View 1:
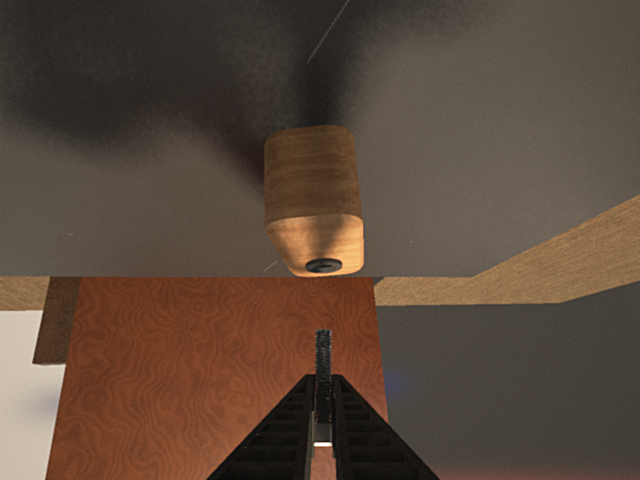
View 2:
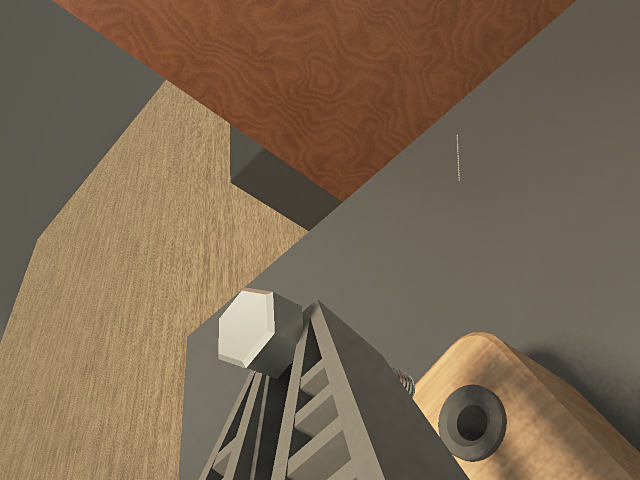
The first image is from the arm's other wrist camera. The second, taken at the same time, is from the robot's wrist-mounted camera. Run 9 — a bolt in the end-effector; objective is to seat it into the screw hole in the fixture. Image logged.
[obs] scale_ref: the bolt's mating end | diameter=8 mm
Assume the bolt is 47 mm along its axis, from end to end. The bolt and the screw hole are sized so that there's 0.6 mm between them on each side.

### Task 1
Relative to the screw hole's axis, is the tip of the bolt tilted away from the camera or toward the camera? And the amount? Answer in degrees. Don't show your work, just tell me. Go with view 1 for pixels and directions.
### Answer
away, 8 deg
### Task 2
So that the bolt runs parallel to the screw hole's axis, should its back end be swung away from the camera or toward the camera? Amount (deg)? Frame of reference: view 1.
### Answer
away, 8 deg
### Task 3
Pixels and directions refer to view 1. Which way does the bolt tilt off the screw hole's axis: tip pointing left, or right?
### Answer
right
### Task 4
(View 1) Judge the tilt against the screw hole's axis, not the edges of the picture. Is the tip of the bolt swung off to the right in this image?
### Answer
Yes.
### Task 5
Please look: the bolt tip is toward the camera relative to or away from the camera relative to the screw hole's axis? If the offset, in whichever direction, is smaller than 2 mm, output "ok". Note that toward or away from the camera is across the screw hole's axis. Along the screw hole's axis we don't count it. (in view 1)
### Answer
toward
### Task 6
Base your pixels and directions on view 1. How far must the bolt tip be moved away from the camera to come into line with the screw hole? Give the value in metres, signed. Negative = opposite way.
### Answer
0.004
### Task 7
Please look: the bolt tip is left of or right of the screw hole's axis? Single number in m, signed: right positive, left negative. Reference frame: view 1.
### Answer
-0.002
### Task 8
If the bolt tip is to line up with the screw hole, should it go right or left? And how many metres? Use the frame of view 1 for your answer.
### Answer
right, 0.002 m
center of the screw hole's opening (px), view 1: [324, 268]
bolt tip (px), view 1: [323, 330]
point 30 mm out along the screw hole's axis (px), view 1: [327, 328]
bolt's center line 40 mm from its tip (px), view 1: [323, 425]
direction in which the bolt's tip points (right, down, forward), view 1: [0.01, -0.87, 0.49]
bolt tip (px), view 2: [400, 390]
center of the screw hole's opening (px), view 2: [467, 420]
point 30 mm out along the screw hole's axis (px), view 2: [391, 384]
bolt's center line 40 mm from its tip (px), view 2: [273, 337]
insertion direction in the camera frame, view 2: [0.71, 0.44, 0.54]
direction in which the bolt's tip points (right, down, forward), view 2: [0.63, 0.40, 0.66]
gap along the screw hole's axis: 0.032 m
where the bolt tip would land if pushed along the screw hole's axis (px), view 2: [481, 428]
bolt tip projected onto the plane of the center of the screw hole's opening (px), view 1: [319, 266]
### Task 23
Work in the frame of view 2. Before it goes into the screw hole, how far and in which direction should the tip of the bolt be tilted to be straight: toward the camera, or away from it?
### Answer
9° toward the camera
